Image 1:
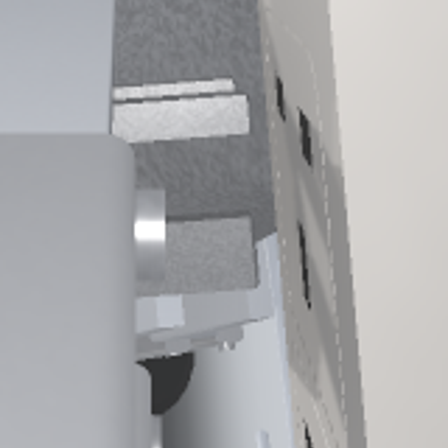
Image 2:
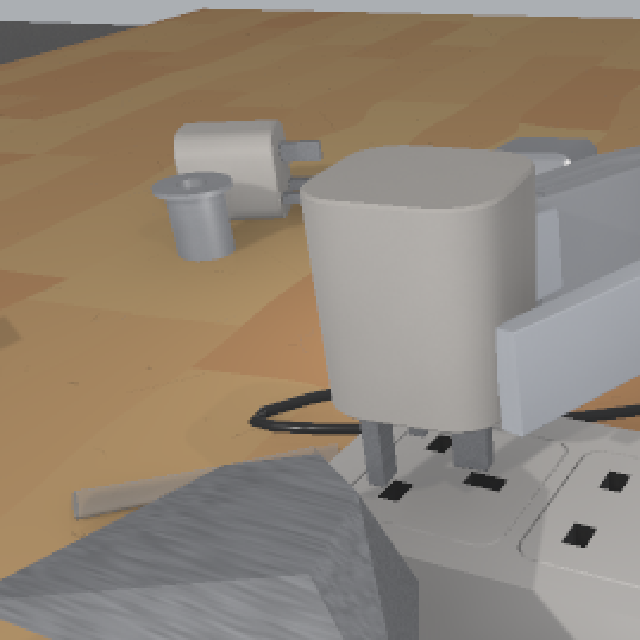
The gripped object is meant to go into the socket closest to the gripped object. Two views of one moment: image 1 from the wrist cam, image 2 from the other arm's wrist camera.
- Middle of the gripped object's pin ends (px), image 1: (250, 182)
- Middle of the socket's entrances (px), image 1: (298, 198)
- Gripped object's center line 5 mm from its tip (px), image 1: (207, 185)
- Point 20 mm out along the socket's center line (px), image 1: (126, 211)
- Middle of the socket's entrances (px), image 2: (455, 474)
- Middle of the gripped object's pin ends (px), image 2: (442, 460)
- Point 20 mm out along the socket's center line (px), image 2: (450, 396)
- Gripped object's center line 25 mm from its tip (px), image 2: (434, 357)
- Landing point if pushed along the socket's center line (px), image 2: (444, 480)
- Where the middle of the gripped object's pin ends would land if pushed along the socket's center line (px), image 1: (294, 179)
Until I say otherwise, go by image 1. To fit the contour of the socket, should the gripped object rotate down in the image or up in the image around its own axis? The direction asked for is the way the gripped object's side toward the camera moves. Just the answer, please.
Down
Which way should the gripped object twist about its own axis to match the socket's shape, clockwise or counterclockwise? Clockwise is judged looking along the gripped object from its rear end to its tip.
Clockwise
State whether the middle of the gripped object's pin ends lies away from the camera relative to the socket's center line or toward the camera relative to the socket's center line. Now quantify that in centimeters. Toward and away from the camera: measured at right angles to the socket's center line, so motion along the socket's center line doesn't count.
Away, 0.25 cm
